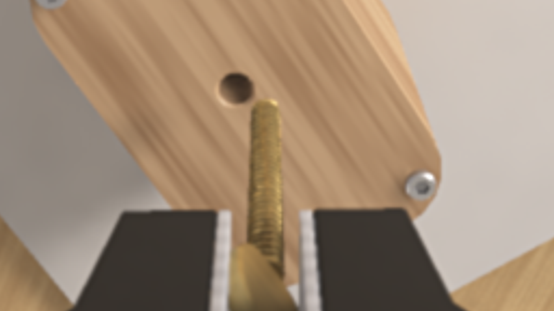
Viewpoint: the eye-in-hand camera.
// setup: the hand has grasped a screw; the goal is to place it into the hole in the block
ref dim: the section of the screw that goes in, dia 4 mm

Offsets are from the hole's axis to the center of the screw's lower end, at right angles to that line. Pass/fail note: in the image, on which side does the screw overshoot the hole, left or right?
Right
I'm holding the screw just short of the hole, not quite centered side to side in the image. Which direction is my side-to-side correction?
Leftward.
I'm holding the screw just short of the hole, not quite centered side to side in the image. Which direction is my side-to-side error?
Rightward.
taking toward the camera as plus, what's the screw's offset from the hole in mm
+3.5 mm
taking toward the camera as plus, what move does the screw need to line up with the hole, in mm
-3.5 mm
